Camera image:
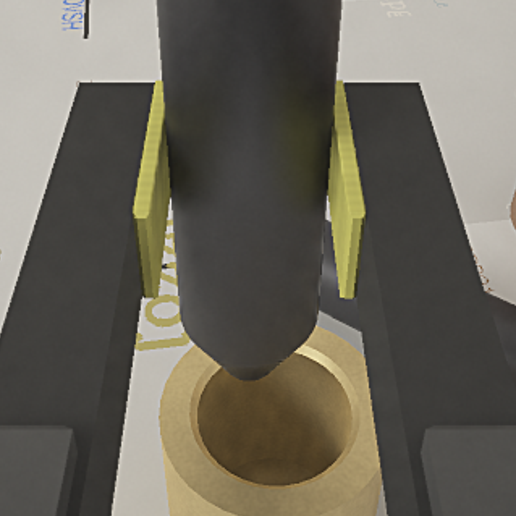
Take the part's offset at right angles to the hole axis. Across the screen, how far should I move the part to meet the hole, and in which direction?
4 mm to the right
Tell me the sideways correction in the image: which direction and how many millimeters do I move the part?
Right, 4 mm
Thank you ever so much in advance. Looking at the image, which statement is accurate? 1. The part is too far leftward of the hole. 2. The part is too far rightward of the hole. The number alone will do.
1
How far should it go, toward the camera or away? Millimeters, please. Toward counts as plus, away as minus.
+1 mm
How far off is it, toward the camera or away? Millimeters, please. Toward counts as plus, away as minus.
-1 mm
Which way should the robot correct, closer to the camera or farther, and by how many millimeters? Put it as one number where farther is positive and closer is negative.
-1 mm
